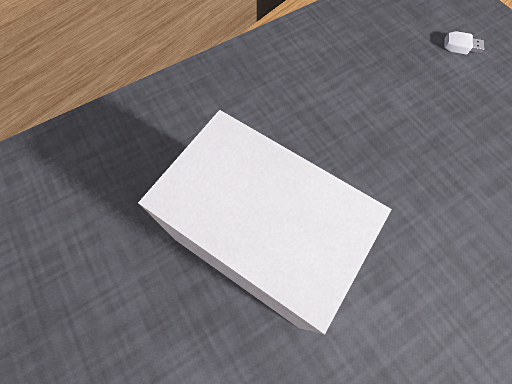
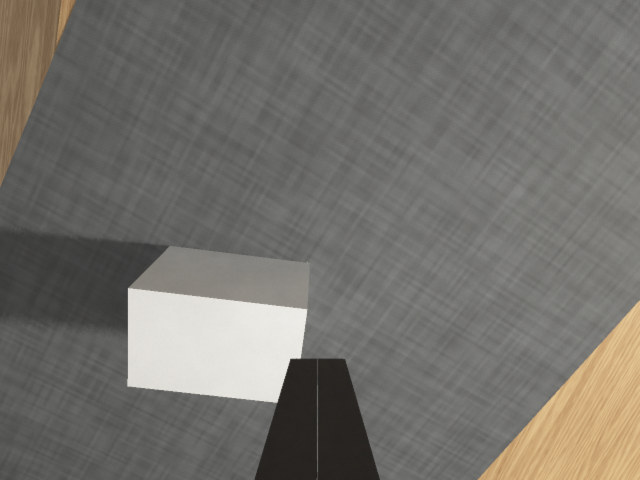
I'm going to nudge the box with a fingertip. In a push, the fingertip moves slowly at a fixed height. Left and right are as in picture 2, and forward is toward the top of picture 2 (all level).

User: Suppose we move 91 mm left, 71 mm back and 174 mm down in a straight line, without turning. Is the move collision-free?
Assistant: No.
